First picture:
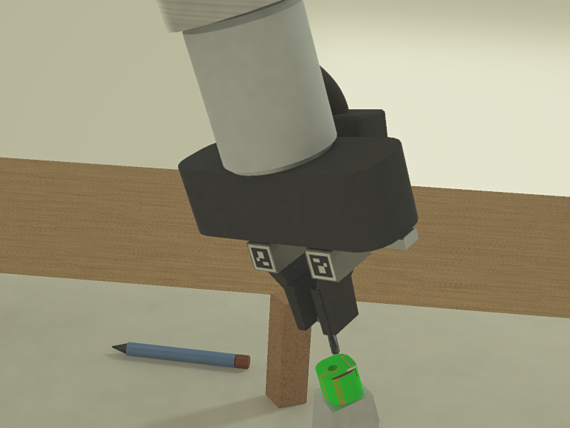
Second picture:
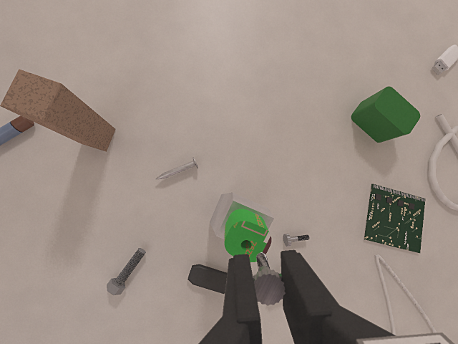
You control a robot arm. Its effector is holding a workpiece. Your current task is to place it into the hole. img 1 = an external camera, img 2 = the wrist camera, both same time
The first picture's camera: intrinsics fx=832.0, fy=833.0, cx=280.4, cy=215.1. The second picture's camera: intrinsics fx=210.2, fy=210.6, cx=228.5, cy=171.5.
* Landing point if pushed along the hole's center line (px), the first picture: (340, 370)
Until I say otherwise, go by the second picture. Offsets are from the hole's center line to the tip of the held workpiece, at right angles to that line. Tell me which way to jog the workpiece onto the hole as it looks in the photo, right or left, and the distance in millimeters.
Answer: Left, 6.0 millimeters
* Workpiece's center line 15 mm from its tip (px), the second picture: (265, 275)
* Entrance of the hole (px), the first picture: (332, 367)
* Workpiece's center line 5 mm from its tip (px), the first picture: (333, 344)
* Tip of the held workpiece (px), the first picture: (335, 352)
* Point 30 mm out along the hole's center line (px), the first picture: (319, 322)
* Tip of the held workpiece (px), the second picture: (261, 257)
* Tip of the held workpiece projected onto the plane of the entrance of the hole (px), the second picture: (257, 244)
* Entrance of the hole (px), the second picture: (246, 245)
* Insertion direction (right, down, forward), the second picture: [-0.01, -0.18, 0.98]
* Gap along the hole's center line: 11.5 mm
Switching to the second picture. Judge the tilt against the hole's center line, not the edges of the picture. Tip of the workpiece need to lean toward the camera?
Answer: Yes
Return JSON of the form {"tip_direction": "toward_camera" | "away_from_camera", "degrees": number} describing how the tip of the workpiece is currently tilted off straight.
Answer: {"tip_direction": "away_from_camera", "degrees": 6}
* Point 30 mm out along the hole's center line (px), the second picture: (253, 286)
